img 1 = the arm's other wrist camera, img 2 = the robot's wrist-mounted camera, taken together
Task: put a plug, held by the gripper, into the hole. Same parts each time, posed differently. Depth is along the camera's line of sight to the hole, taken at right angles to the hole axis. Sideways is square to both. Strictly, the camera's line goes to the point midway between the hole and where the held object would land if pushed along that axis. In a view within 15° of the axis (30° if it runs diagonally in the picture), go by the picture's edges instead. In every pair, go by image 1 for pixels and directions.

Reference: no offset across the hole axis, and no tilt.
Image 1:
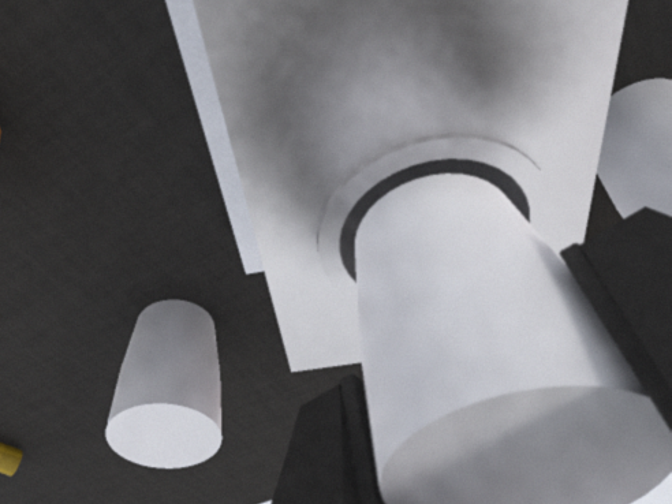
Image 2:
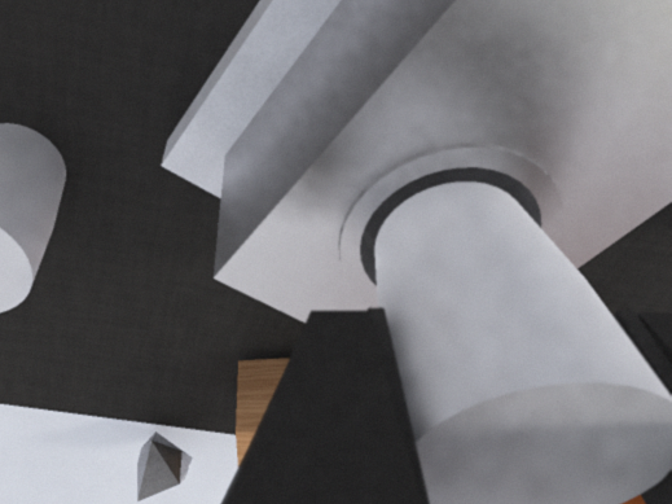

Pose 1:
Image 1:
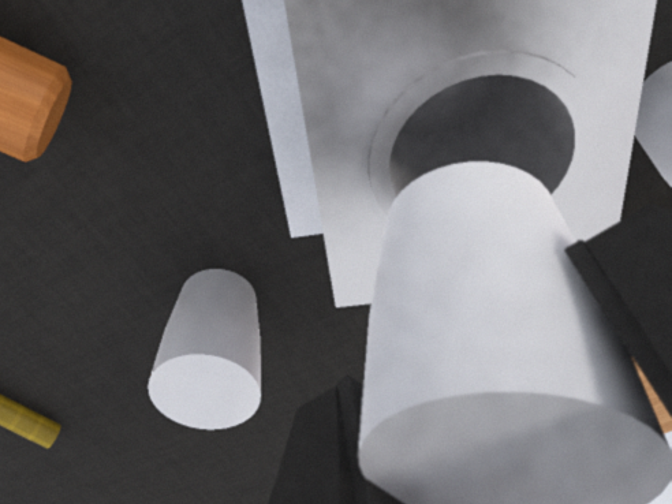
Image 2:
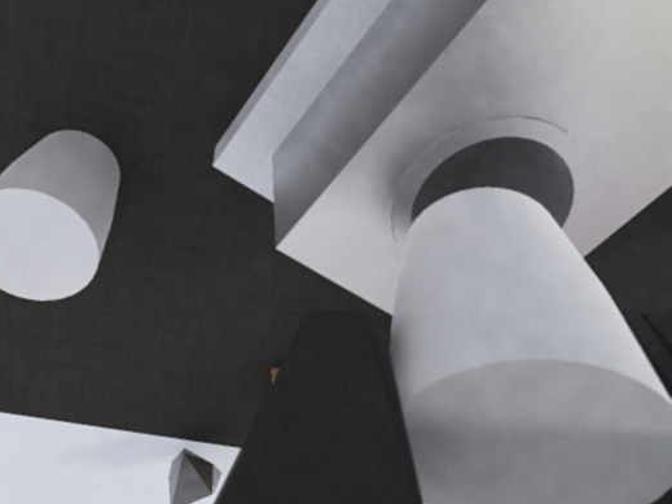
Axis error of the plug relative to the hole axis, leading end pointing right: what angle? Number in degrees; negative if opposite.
9
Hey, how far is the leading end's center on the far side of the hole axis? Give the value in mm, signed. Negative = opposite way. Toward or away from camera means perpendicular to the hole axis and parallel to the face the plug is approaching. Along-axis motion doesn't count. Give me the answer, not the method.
1.8
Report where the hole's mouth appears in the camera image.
(479, 160)

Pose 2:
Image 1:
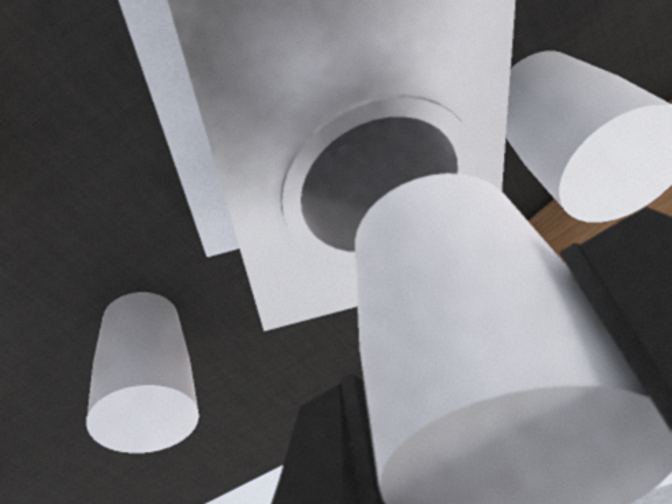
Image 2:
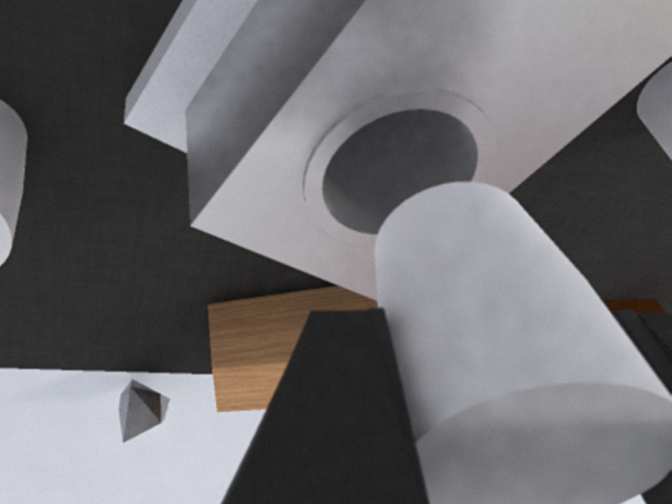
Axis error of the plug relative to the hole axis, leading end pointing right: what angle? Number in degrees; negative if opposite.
8
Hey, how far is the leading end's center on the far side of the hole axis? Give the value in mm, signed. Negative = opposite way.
-0.4
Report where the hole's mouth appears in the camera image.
(379, 190)

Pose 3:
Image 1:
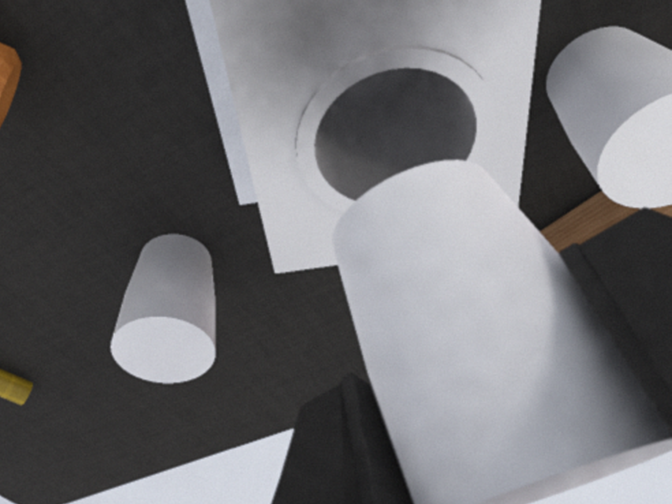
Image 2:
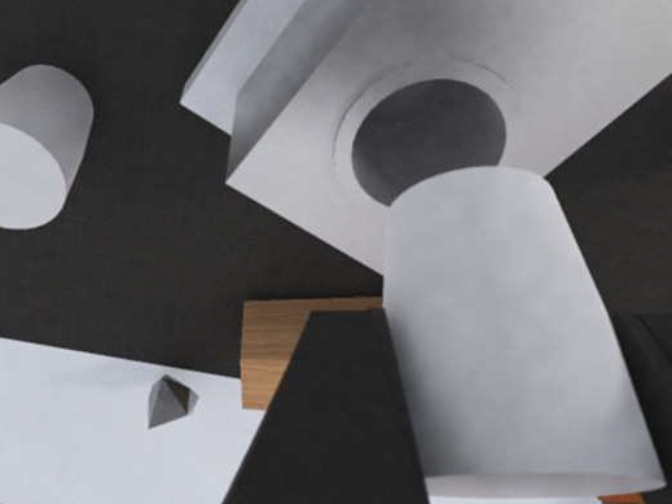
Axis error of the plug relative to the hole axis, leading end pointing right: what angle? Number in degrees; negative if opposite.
-8
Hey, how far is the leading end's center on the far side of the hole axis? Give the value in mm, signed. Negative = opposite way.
-3.4
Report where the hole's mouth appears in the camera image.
(394, 142)

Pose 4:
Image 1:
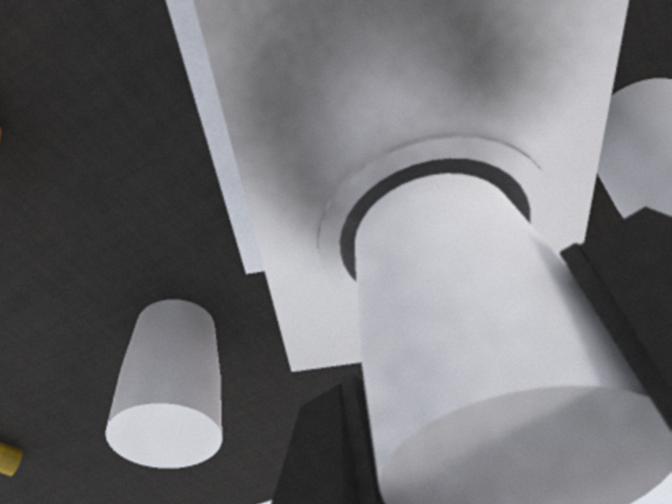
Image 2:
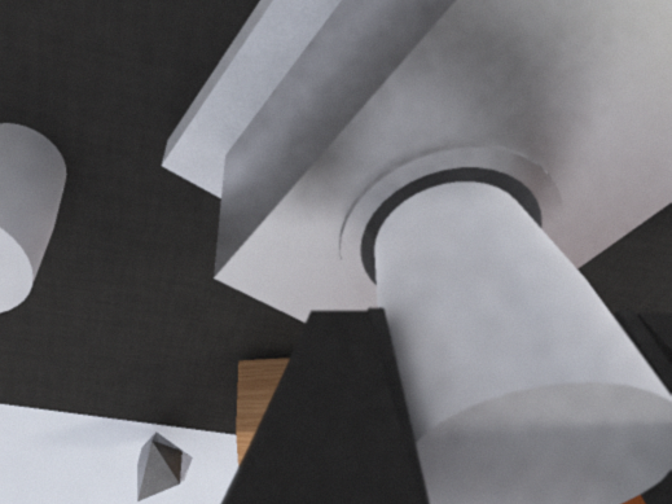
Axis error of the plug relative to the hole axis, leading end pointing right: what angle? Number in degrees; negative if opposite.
0
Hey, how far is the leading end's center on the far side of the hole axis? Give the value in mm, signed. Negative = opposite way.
0.0
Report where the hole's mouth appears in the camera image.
(433, 237)
